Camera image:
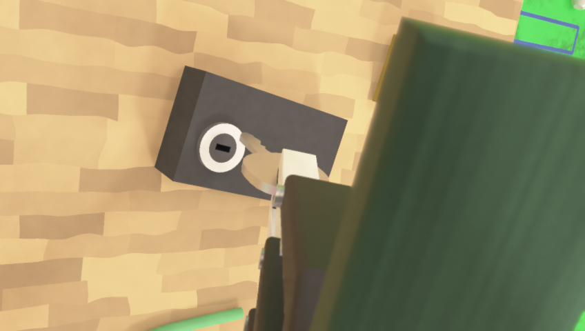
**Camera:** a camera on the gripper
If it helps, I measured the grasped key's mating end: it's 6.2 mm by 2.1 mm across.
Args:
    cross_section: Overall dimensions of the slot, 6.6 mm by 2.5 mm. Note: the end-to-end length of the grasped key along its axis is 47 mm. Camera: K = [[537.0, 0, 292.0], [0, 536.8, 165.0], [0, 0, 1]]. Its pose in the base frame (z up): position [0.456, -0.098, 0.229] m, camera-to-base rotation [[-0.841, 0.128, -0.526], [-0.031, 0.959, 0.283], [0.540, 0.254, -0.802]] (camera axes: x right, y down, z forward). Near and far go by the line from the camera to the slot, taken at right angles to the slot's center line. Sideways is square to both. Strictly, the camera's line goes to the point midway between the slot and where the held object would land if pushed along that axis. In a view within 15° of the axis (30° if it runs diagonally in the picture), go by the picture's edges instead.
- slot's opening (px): (223, 148)
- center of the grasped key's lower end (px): (243, 134)
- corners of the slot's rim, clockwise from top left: (216, 143), (230, 146), (229, 152), (214, 149)
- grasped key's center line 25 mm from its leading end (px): (273, 163)
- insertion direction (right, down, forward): [-0.54, -0.25, 0.80]
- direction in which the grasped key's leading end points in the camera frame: [-0.48, -0.44, 0.76]
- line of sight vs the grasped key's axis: 34.4°
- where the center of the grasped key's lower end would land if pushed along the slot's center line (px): (228, 128)
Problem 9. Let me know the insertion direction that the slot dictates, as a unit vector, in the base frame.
[0.00, 0.00, -1.00]
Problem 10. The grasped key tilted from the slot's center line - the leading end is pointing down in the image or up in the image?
up
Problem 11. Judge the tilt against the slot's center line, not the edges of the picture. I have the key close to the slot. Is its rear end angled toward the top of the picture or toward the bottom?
Bottom
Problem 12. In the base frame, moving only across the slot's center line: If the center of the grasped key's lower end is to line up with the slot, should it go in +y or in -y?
+y
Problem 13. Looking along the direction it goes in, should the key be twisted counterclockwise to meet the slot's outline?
No.
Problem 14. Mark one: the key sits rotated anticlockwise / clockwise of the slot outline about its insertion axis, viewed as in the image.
anticlockwise
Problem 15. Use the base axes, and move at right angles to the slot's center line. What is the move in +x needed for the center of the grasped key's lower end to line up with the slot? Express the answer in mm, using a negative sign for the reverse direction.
2.6
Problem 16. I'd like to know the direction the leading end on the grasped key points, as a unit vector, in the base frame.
[-0.05, -0.19, -0.98]
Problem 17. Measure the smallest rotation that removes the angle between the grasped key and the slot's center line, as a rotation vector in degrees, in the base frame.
[11, -3, 0]
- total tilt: 11.2°
